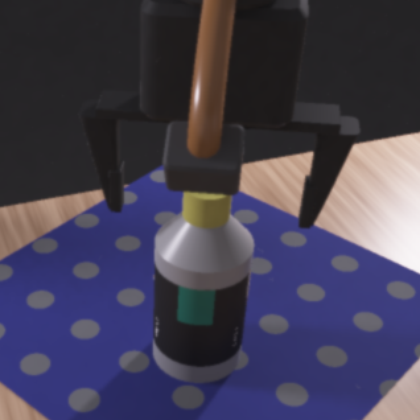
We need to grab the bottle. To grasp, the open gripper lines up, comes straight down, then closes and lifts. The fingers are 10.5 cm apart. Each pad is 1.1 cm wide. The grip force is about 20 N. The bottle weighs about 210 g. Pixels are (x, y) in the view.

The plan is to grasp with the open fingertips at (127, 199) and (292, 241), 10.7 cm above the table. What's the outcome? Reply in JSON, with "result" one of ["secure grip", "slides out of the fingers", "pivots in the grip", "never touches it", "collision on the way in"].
{"result": "secure grip"}
